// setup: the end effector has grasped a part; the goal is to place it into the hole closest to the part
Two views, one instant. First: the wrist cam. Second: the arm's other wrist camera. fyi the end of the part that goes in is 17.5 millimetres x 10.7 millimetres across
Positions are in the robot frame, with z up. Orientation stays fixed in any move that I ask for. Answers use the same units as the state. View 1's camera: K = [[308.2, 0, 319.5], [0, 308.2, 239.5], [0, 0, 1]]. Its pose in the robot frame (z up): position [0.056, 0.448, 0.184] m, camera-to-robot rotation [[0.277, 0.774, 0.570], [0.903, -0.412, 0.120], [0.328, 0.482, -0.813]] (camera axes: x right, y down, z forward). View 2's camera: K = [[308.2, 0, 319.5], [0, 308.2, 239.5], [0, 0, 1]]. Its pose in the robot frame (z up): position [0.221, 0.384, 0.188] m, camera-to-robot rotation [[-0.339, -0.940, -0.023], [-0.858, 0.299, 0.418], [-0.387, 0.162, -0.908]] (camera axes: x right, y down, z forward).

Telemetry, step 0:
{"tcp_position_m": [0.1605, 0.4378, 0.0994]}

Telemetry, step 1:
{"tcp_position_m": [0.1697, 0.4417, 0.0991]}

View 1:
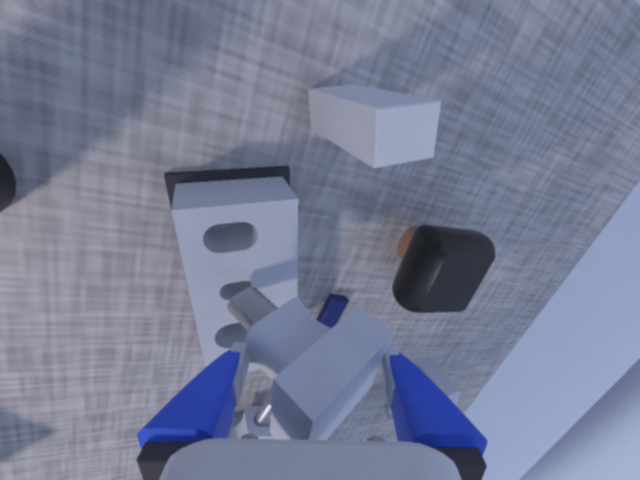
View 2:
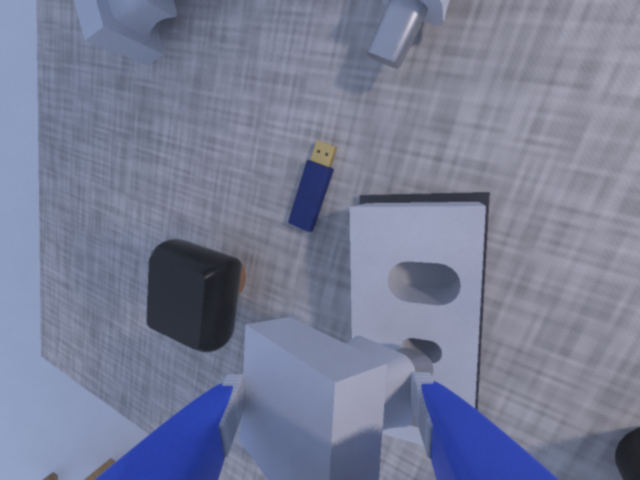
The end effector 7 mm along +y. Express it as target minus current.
[0.0000, 0.0070, 0.0000]
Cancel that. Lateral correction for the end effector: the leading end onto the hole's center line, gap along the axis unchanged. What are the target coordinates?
[0.1706, 0.4399, 0.0991]
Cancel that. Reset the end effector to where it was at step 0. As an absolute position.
[0.1605, 0.4378, 0.0994]
